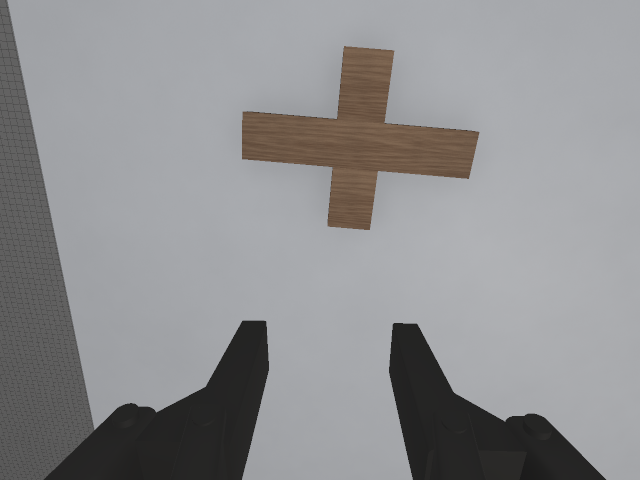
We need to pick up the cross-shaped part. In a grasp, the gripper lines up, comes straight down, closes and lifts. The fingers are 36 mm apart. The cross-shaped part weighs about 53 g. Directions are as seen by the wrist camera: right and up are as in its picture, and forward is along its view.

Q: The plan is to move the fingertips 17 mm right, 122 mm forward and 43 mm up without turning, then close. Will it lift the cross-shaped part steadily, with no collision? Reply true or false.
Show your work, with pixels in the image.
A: Open fingertips: (322, 222) and (379, 222)
Their height above the table: 19 mm
Way in: clear.
Between the pads: nothing. They close 4 mm short of it.
Answer: false

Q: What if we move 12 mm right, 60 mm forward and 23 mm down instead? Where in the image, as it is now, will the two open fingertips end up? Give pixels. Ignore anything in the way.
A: (313, 356) and (391, 358)

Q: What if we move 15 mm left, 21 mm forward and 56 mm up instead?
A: (234, 169) and (336, 170)

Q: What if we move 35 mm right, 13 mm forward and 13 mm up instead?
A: (379, 296) and (489, 298)

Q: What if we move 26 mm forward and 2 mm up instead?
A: (278, 320) and (376, 322)
